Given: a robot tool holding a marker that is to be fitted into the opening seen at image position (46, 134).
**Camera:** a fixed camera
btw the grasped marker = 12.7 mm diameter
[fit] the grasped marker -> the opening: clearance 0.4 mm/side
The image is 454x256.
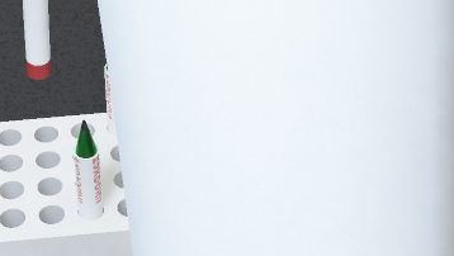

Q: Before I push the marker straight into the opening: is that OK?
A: Not yet. Swing the marker's back end 3° left, pivoting on its lower end. Shift the marker 7.5 mm to the near side. Then guide it straight in.
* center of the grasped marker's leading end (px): (39, 73)
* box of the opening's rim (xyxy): [34, 126, 58, 142]
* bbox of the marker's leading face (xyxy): [29, 66, 49, 79]
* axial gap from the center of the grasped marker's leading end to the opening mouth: 37.7 mm
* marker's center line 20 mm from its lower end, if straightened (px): (35, 43)
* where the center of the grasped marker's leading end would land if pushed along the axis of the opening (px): (45, 125)
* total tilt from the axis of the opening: 3°
